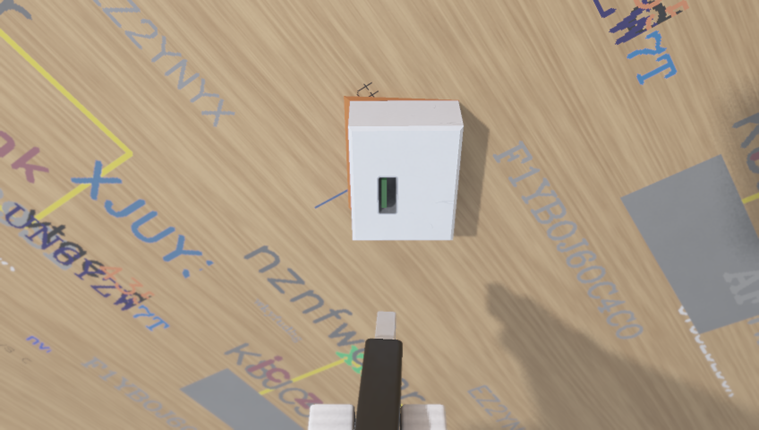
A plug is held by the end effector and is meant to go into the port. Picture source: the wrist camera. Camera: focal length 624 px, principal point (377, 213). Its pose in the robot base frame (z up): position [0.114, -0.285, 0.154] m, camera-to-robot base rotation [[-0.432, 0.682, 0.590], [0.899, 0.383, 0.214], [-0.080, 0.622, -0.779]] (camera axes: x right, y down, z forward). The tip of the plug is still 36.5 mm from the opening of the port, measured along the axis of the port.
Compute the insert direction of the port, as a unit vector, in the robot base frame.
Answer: [0.04, -0.07, -1.00]

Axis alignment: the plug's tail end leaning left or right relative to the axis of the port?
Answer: Left

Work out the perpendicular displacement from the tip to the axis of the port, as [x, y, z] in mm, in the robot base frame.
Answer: [-12.7, -5.5, 0.0]

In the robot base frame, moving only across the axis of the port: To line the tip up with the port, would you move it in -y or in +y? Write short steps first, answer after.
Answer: Move right ≈ 0.8 mm, along [-0.45, 0.89, -0.08]
Move away from the camera ≈ -13.9 mm, along [0.89, 0.45, 0.00]
y: 0.8 × 0.89 + -13.9 × 0.45 = -5.5 mm
Final answer: -y

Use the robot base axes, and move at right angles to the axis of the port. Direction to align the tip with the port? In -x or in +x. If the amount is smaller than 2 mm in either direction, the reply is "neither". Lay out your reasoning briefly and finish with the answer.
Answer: Move right ≈ 0.8 mm, along [-0.45, 0.89, -0.08]
Move away from the camera ≈ -13.9 mm, along [0.89, 0.45, 0.00]
x: 0.8 × -0.45 + -13.9 × 0.89 = -12.7 mm
Final answer: -x

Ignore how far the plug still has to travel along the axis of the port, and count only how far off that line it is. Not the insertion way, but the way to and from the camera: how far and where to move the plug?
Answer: 13.9 mm closer to the camera

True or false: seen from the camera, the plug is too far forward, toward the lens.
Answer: False

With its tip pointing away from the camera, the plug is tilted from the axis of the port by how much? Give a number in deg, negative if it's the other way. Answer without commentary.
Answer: 10

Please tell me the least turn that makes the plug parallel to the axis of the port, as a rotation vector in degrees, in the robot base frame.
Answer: [-8, 7, -1]

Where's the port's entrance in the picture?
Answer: (387, 195)

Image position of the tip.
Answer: (386, 330)

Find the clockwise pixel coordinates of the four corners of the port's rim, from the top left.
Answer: (378, 177), (397, 177), (396, 213), (378, 213)

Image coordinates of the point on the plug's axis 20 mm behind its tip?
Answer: (381, 389)

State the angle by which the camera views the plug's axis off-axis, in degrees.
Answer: 39

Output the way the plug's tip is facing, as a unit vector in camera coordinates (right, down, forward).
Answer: [0.07, -0.48, 0.88]

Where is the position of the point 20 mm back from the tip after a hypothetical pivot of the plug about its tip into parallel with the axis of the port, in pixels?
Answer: (387, 400)

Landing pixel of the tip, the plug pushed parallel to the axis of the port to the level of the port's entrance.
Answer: (385, 234)
